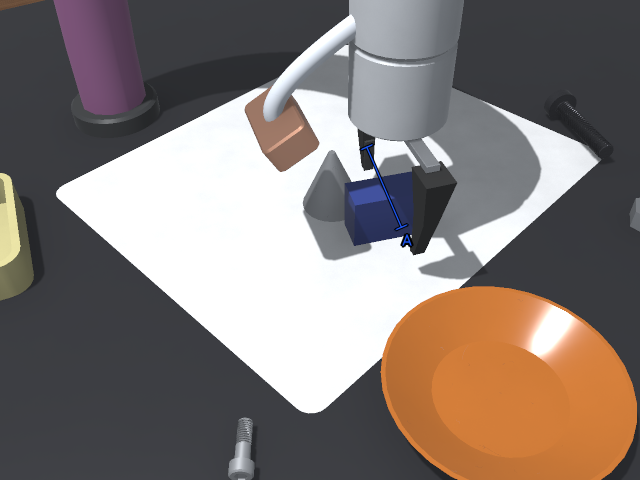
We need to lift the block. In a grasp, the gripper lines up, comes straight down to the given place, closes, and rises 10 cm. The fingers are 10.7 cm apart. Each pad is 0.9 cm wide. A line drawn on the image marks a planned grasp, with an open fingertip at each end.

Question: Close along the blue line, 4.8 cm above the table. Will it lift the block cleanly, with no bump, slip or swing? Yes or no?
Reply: No
